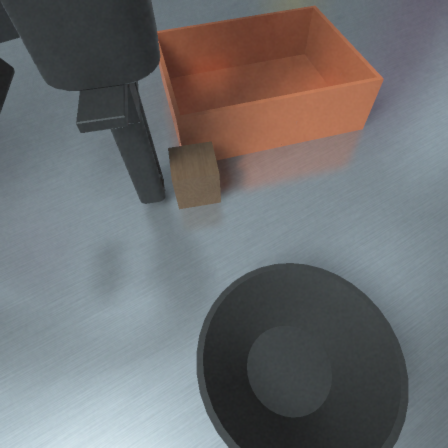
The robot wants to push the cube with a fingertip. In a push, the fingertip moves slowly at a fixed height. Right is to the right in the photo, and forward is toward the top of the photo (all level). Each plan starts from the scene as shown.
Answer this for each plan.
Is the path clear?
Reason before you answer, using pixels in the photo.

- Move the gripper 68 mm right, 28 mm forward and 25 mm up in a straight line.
Path of the gripper's tip: (152, 191) to (233, 143)
Height above the table: 7 mm to 31 mm
After 10 mm, a finger hits the cube at (170, 169).
Answer: No.

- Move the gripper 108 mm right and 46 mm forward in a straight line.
Path of the gripper's tip: (152, 191) to (276, 149)
Height above the table: 7 mm to 7 mm
After 10 mm, a finger hits the cube at (171, 168).
Answer: No.
